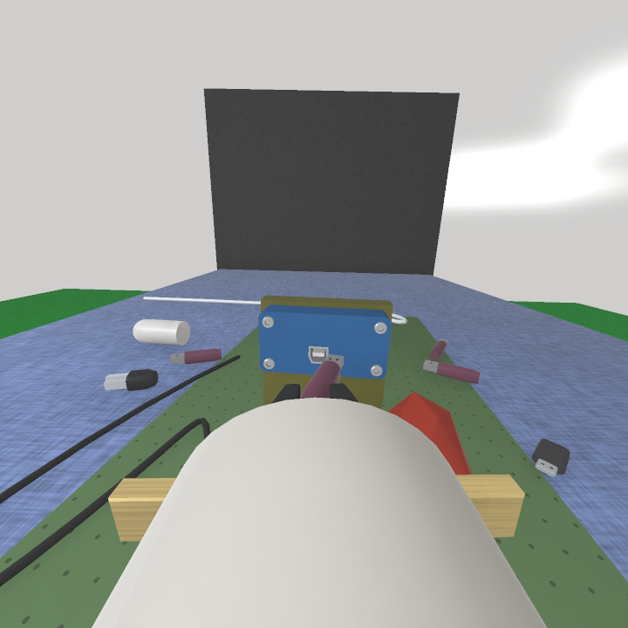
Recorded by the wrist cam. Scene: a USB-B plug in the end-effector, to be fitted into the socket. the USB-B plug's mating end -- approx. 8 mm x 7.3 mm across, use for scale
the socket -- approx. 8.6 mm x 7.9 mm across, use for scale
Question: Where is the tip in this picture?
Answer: (336, 361)
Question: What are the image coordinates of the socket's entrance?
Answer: (318, 355)
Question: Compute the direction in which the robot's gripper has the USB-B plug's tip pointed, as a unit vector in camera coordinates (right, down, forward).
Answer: [0.31, -0.25, 0.92]
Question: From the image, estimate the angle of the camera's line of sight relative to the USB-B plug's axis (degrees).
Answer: 28 deg
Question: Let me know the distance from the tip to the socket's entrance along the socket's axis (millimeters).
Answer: 5.4 mm
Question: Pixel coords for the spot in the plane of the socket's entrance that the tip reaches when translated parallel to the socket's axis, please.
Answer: (336, 356)
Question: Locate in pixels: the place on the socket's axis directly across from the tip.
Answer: (317, 359)
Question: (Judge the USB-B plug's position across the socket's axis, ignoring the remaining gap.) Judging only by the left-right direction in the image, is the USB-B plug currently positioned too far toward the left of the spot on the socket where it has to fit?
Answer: No
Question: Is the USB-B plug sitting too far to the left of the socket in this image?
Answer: No
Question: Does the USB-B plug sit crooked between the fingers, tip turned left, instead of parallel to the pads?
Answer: No
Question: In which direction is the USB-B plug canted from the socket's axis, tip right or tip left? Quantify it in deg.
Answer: Right, 13 deg
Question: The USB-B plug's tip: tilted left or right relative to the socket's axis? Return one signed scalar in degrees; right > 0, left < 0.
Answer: 13
